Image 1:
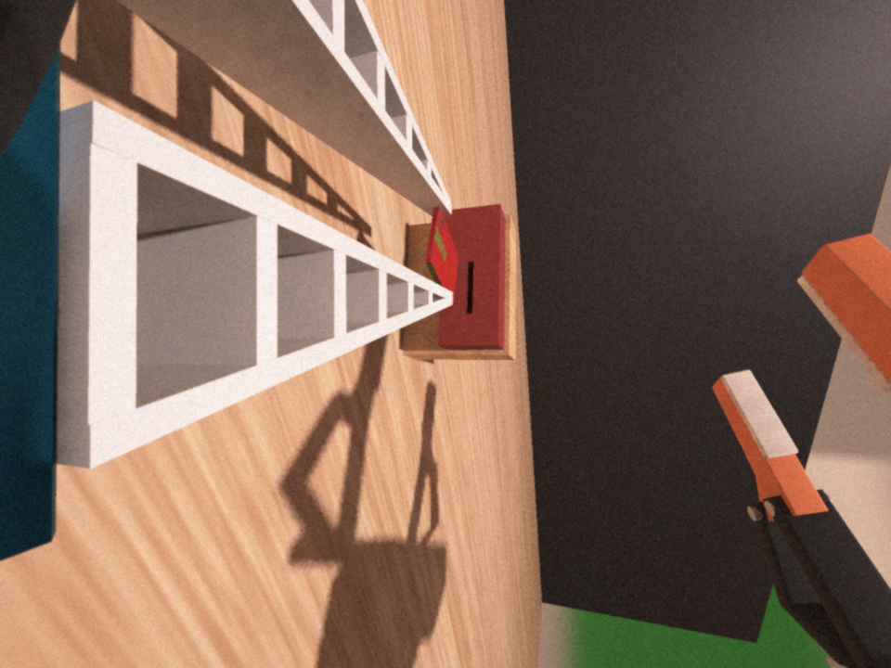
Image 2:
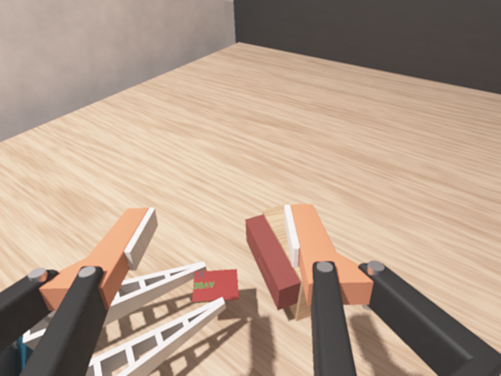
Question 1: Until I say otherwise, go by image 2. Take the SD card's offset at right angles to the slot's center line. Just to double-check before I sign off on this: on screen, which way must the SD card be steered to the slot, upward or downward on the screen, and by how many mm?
Upward, 4.4 mm
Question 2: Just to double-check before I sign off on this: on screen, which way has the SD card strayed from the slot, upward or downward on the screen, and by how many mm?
Downward, 4.4 mm
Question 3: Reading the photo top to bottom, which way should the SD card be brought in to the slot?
Toward the top
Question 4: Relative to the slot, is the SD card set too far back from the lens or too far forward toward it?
Too far forward toward the lens, 1.0 mm.
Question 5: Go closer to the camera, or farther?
Farther.
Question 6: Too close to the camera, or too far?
Too close.
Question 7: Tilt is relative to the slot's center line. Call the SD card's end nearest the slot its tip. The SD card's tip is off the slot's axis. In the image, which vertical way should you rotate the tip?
Up
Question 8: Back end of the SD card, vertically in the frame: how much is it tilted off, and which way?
14°, up
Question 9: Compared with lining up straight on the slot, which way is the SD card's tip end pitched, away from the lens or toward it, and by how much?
Toward the lens, 6°
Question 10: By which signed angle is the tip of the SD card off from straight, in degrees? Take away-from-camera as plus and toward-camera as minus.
-6°
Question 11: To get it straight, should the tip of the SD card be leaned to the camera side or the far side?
Lean it 6° to the far side.
